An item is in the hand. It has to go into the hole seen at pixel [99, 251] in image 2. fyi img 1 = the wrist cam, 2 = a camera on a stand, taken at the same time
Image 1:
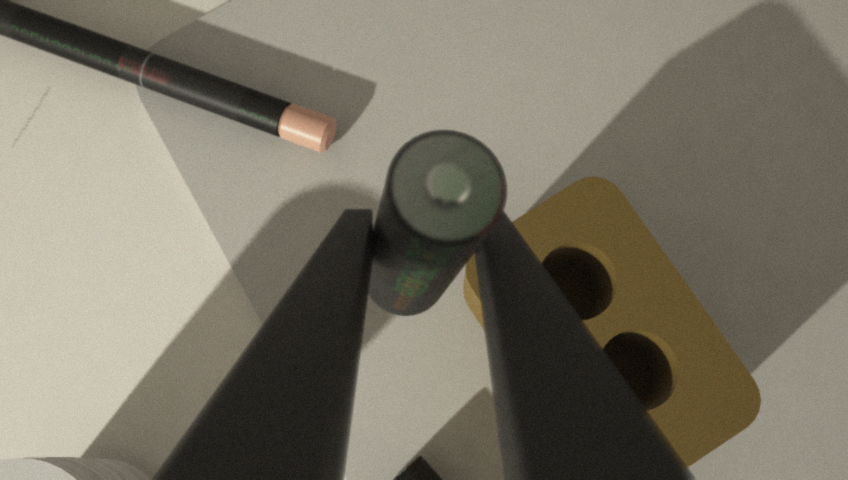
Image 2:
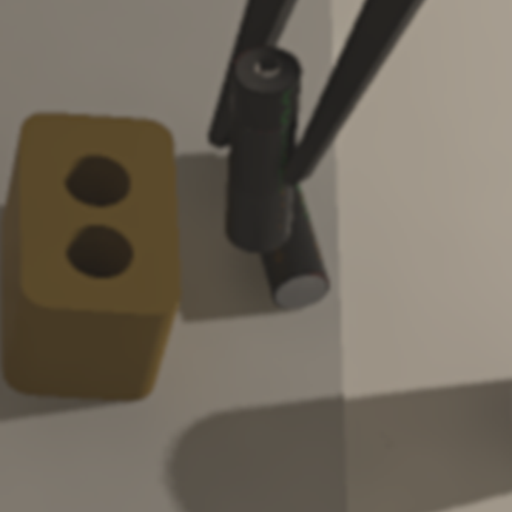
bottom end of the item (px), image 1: [404, 275]
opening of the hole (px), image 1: [577, 281]
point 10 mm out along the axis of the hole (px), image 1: [584, 274]
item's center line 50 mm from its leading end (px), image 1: [447, 186]
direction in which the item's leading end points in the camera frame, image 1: [-0.12, 0.24, 0.96]
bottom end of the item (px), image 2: [257, 229]
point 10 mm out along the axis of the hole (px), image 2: [105, 224]
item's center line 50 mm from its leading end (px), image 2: [267, 69]
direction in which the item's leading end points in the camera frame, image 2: [0.12, 0.55, 0.83]
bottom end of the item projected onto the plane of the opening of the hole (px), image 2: [230, 313]
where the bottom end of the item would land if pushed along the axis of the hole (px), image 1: [412, 296]
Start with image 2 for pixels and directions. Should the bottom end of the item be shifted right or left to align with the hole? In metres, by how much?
left, 0.0329 m
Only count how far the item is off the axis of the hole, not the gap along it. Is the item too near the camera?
Yes
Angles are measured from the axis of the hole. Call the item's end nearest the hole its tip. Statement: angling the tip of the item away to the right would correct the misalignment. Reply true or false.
false
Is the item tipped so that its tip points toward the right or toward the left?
Its tip points toward the right.
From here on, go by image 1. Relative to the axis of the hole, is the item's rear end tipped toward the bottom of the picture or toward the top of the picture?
up
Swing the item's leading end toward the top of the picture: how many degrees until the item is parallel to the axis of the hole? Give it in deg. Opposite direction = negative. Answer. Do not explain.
4
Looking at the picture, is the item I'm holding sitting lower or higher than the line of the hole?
lower
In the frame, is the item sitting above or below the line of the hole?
Below
